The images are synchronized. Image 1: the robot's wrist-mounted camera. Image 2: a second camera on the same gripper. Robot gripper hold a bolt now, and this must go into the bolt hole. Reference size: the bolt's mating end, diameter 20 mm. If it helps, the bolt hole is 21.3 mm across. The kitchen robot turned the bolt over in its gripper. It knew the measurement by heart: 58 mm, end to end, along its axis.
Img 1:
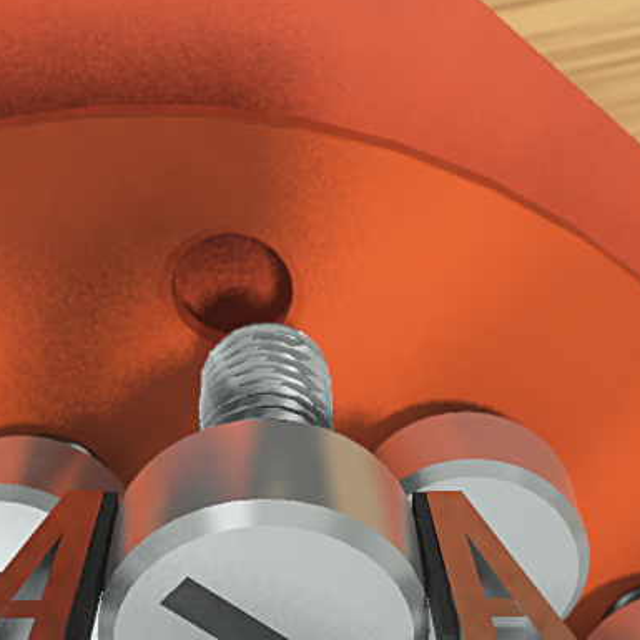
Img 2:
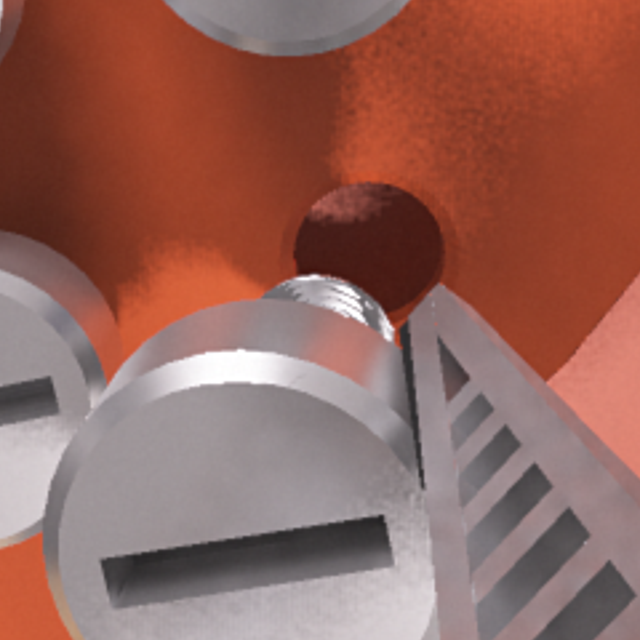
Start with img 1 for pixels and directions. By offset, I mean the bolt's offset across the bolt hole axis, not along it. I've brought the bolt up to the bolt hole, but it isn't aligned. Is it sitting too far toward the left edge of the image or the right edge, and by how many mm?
The right edge, 8 mm

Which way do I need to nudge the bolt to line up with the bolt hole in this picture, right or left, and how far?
Left, 8 mm

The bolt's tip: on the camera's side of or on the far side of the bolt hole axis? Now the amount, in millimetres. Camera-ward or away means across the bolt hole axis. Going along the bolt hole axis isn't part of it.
2 mm to the far side

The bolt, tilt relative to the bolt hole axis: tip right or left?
Left

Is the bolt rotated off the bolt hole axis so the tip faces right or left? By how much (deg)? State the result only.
5 degrees left

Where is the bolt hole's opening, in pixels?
(230, 295)

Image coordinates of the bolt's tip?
(266, 375)

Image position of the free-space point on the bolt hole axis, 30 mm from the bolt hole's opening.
(211, 371)

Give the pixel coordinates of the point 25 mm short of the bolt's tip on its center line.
(265, 471)

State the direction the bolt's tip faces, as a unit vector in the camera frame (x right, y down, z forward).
[-0.04, -0.43, 0.90]

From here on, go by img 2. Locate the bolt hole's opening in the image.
(369, 259)

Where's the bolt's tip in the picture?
(318, 347)

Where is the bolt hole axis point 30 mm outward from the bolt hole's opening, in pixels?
(379, 328)

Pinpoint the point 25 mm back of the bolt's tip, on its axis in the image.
(293, 422)

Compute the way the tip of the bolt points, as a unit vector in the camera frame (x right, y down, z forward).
[0.08, -0.20, 0.98]

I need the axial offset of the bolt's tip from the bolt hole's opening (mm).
25

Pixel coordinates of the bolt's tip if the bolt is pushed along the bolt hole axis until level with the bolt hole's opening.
(317, 289)

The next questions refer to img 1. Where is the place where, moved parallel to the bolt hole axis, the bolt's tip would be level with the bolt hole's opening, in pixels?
(276, 312)

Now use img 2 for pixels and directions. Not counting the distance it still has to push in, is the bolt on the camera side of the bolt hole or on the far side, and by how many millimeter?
On the far side, 4 mm.

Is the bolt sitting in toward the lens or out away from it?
out
